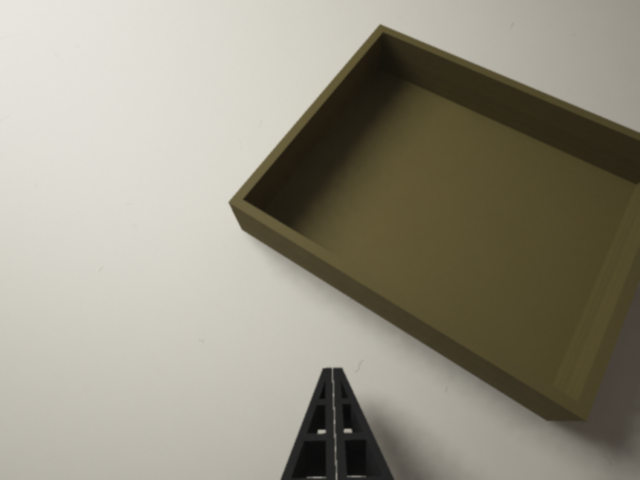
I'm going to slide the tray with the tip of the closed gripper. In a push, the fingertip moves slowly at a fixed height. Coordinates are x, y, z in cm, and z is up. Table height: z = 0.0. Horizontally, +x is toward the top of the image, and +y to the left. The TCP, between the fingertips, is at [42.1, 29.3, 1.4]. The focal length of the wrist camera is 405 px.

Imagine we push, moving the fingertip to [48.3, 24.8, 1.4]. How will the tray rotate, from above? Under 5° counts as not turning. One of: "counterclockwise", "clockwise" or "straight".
straight

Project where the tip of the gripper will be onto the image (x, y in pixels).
[442, 211]

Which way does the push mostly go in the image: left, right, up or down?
up

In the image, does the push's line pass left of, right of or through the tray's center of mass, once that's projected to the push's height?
Through it

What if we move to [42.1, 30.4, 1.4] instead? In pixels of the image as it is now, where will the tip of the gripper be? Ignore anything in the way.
[302, 374]

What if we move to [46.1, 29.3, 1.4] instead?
[331, 264]

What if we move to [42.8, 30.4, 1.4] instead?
[303, 353]

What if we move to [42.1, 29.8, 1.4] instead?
[319, 374]
